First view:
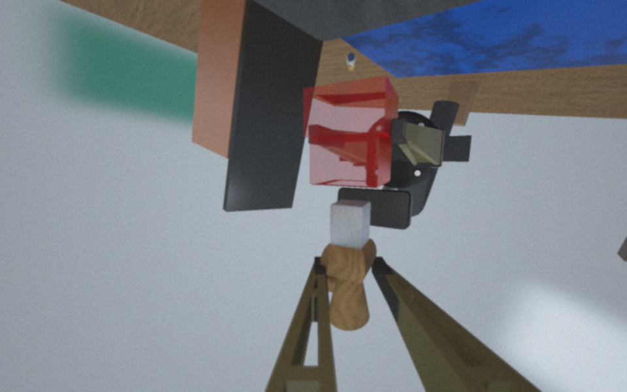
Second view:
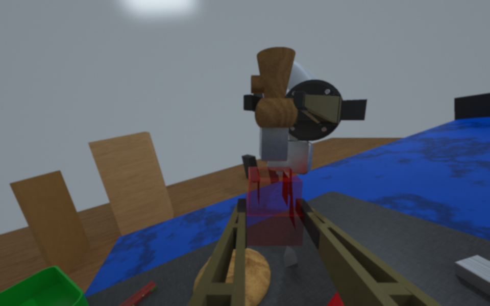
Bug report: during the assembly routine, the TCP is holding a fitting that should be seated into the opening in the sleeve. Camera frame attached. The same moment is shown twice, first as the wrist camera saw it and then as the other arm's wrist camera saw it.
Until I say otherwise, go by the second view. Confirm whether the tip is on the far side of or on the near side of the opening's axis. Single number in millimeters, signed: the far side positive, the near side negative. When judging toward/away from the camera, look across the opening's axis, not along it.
-0.1
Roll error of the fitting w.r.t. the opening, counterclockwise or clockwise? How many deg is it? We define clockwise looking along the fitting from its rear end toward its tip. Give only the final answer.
0 degrees
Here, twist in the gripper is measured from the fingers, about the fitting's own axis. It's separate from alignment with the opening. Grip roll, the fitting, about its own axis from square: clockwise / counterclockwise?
counterclockwise
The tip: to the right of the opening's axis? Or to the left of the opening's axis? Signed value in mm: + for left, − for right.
0.2
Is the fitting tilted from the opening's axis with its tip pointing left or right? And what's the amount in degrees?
0 degrees
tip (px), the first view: (351, 202)
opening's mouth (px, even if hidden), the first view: (352, 183)
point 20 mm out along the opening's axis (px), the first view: (350, 231)
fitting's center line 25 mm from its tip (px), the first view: (349, 260)
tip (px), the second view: (272, 158)
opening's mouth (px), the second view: (272, 172)
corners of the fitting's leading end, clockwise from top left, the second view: (259, 155), (281, 155), (286, 161), (261, 161)
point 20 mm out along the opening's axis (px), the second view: (273, 135)
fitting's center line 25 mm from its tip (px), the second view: (273, 110)
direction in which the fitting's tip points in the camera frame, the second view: [0.00, 0.98, 0.20]
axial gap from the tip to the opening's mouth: 8.1 mm
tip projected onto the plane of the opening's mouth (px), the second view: (271, 172)
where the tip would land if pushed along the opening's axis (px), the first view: (351, 183)
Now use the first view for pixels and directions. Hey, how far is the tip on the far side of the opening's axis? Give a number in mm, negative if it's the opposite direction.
0.1
